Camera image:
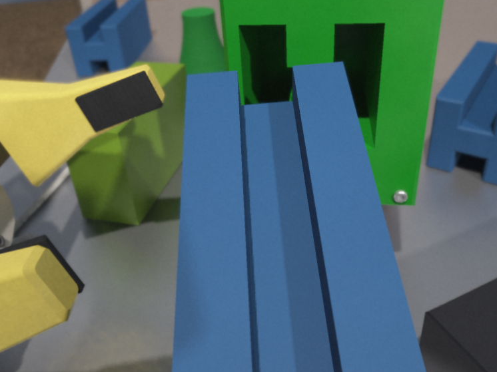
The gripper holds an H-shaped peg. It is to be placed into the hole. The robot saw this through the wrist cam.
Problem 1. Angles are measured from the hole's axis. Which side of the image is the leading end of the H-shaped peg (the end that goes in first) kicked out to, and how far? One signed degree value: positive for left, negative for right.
12°
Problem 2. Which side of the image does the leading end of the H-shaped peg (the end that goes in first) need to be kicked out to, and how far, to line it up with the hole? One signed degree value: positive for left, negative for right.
-12°
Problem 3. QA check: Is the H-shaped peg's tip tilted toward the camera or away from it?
The tip is tilted 18° toward the camera.
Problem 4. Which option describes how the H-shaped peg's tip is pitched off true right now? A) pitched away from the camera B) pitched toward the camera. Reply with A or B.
B
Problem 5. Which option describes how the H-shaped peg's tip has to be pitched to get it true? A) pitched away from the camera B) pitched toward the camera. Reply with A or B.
A
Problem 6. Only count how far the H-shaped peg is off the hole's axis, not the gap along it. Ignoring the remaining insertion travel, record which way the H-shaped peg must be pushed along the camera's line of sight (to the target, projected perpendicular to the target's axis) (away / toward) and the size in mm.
Toward, 5.4 mm
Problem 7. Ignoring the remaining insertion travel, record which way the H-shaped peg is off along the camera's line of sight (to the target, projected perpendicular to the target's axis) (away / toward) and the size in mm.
Away, 5.4 mm
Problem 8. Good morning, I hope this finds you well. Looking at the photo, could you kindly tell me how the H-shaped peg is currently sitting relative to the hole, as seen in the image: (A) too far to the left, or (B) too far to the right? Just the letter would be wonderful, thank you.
A
